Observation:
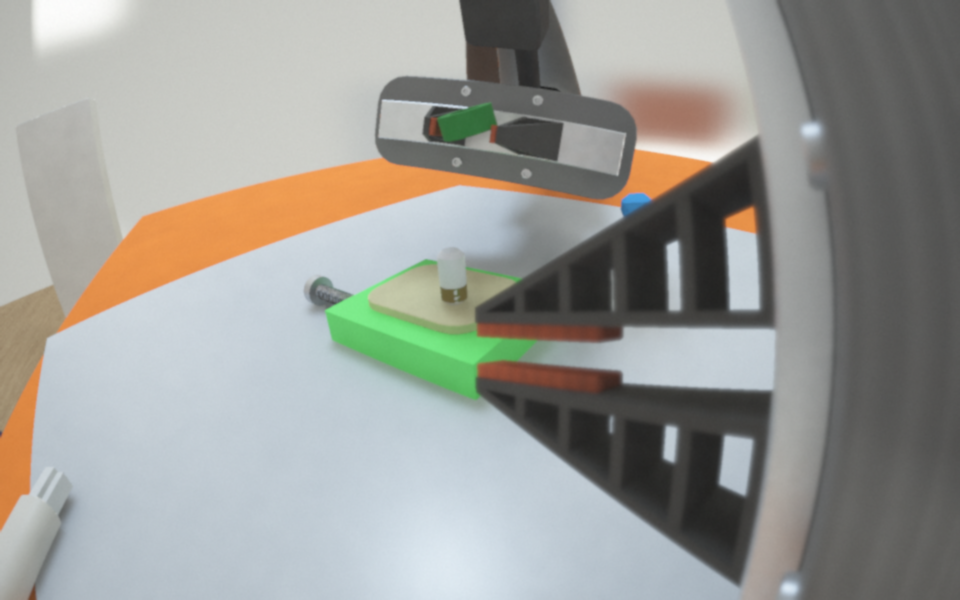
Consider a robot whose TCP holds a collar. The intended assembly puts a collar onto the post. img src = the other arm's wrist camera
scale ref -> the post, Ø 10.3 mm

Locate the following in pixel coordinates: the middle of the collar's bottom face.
(471, 133)
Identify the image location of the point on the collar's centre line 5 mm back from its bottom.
(467, 120)
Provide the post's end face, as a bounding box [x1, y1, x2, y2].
[441, 247, 458, 252]
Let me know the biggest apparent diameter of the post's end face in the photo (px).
17 px
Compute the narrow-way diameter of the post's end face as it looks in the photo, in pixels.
6 px
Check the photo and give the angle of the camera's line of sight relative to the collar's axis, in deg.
84 deg
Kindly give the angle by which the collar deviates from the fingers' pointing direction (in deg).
101 deg
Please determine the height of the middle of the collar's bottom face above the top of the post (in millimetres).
40.8 mm
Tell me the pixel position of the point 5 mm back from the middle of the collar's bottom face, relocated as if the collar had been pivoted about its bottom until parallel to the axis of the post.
(470, 119)
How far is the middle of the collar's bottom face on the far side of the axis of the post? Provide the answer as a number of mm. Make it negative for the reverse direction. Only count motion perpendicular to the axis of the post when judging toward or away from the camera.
11.6
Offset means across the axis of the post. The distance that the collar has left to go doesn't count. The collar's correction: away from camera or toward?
Toward the camera.
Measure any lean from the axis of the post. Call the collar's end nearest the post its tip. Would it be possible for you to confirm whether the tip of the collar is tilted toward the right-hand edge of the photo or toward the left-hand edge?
It is tilted toward the right-hand edge.
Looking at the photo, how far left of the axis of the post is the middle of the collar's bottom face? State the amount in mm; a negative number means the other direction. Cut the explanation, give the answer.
-10.7
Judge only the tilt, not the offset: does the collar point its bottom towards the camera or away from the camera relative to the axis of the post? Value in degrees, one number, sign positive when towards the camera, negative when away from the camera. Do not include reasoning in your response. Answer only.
-2
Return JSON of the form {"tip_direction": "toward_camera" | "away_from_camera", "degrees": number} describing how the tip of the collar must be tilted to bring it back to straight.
{"tip_direction": "toward_camera", "degrees": 2}
